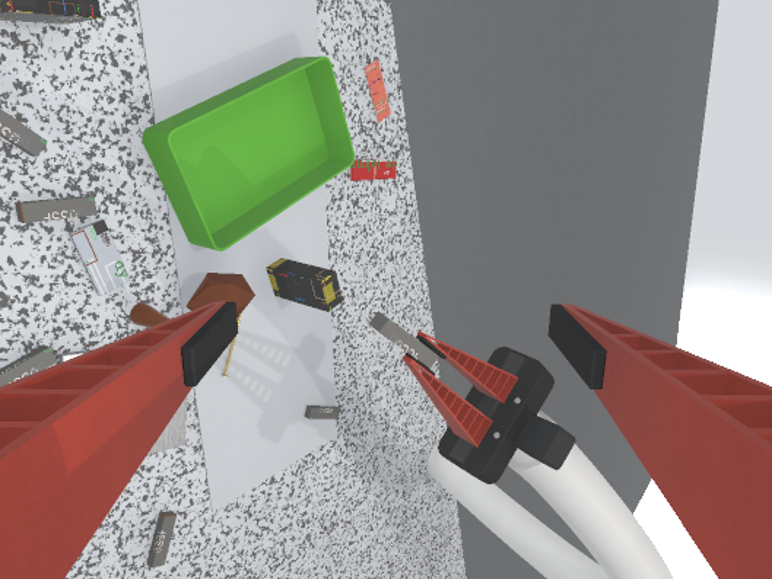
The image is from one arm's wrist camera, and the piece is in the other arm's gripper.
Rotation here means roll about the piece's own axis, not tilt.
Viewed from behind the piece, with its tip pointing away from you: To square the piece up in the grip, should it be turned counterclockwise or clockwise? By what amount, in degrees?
Clockwise, 11 degrees
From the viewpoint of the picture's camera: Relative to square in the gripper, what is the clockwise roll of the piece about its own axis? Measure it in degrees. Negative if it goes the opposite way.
11
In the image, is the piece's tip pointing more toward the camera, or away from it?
Toward
